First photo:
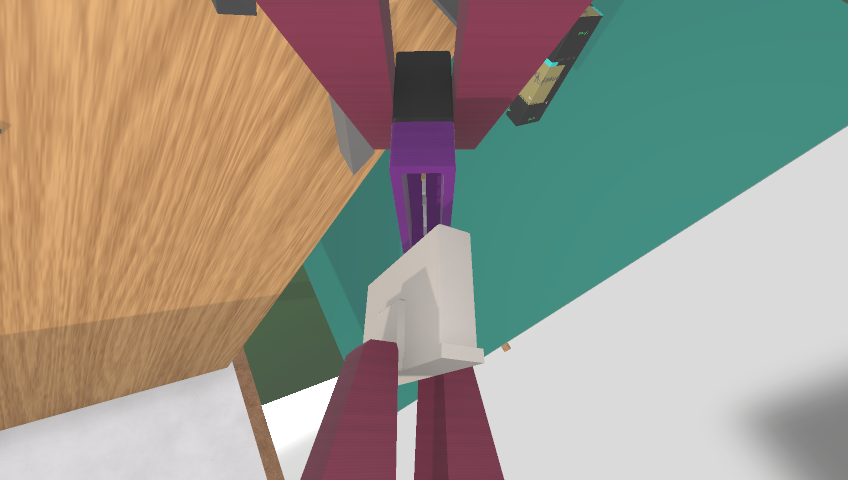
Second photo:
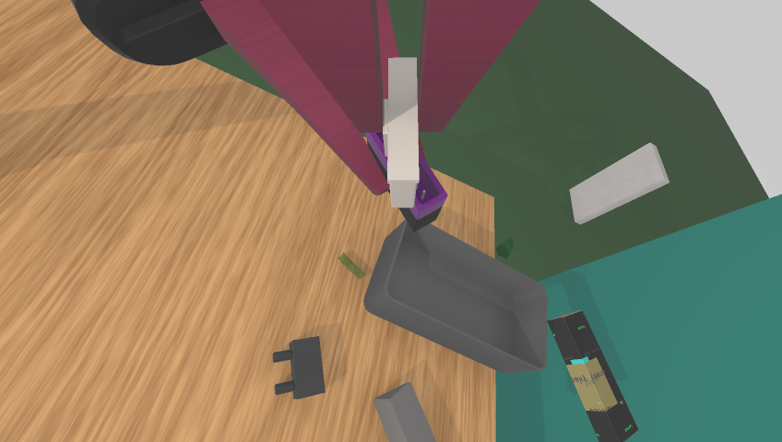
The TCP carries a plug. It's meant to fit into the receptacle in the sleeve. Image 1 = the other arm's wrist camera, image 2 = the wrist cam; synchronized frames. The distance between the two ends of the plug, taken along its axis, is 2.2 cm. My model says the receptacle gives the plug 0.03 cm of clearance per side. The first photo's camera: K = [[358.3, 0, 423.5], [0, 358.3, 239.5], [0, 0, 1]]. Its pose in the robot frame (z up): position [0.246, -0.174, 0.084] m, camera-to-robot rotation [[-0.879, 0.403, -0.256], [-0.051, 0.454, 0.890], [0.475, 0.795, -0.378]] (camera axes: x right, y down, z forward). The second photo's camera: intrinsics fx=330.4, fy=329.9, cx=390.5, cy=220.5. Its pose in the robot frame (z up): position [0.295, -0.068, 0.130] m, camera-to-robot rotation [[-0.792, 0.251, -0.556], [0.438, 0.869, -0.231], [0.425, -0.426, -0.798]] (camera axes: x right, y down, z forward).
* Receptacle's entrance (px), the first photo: [424, 222]
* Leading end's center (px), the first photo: [411, 262]
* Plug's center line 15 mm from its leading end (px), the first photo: [409, 336]
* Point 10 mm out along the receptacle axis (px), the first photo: [424, 266]
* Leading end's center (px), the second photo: [402, 157]
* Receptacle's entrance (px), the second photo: [404, 158]
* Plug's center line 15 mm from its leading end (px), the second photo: [402, 130]
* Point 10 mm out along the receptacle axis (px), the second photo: [405, 144]
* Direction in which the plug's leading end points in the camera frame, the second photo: [0.03, 0.28, 0.96]
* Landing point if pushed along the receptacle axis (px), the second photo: [401, 168]
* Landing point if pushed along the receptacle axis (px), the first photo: [412, 228]

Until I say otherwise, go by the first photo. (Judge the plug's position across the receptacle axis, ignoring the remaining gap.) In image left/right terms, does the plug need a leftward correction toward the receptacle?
No

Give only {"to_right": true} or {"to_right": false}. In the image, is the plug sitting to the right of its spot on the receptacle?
{"to_right": false}

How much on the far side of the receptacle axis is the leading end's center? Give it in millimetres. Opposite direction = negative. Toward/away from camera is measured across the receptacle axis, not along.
3

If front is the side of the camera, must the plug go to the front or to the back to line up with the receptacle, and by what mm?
To the front, 3 mm.

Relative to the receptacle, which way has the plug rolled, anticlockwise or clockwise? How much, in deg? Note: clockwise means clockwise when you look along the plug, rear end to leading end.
30 degrees clockwise

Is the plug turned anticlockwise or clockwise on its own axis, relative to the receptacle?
Clockwise

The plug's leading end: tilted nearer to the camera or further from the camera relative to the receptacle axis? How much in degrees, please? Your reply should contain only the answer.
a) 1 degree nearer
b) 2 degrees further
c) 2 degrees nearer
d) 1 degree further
b

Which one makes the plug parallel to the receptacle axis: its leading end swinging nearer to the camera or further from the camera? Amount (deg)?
2 degrees nearer

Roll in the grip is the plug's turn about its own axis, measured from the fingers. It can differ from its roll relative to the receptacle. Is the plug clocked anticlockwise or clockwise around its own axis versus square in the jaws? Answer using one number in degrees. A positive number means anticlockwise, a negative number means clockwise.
0

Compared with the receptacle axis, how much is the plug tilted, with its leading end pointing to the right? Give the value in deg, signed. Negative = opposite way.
0

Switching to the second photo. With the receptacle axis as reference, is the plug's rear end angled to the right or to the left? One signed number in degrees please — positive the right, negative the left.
-1

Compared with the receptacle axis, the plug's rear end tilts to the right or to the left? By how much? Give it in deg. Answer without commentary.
1 degree left

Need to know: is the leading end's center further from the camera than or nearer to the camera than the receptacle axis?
Nearer

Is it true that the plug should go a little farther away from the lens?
Yes
